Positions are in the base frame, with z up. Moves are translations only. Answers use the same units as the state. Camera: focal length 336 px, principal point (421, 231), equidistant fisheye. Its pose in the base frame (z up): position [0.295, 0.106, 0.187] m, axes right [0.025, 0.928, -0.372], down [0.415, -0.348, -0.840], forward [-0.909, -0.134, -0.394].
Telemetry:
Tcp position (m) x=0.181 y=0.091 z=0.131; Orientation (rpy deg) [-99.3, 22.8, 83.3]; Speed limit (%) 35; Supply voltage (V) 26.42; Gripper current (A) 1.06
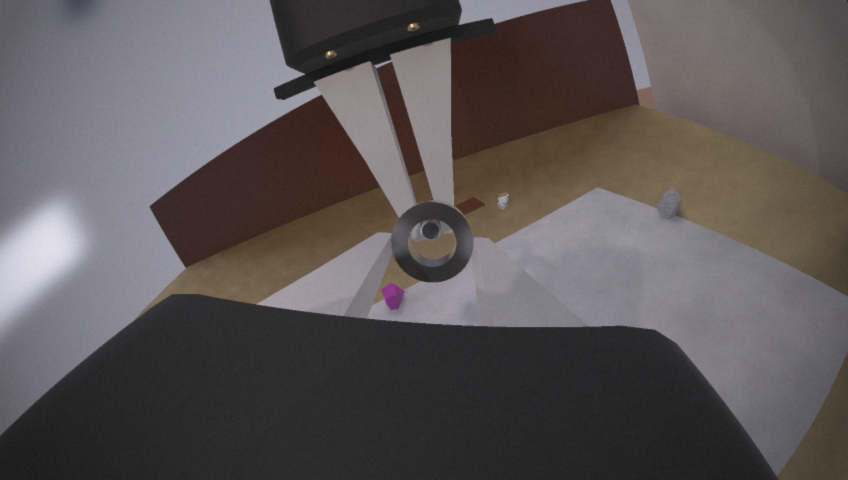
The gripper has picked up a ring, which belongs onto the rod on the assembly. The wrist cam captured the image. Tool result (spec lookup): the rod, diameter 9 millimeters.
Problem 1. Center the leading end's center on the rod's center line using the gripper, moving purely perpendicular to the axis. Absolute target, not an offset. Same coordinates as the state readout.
x=0.181 y=0.090 z=0.132
